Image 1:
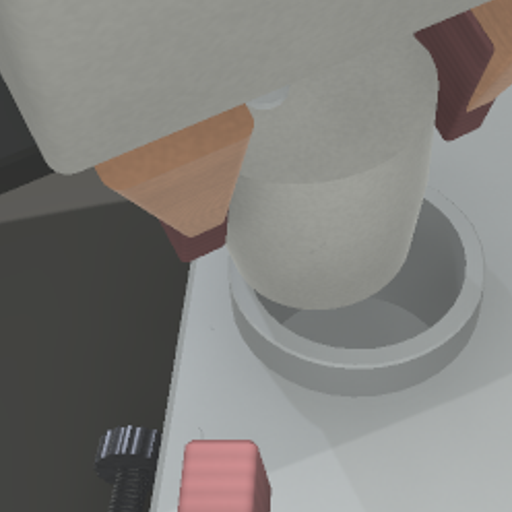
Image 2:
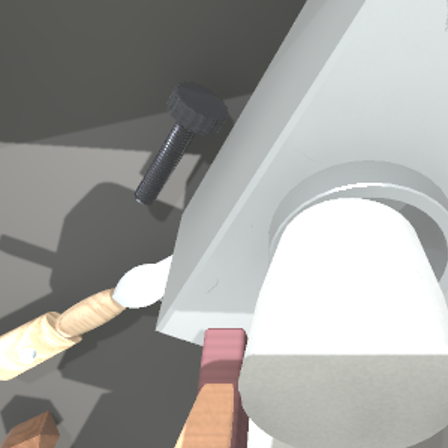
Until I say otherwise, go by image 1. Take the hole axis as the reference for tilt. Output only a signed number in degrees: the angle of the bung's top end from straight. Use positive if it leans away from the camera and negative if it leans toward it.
-2
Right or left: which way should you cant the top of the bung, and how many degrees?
Right, 3 degrees
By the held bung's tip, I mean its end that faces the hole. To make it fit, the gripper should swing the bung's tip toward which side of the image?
Left
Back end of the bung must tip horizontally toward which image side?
Right
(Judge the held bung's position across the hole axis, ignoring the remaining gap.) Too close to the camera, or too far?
Too far.
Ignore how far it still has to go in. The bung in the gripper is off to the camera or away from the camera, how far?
Away from the camera, 2.4 mm.
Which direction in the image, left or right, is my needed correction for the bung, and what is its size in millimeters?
Right, 5.7 mm
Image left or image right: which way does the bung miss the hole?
Image left
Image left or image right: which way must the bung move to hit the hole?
Image right
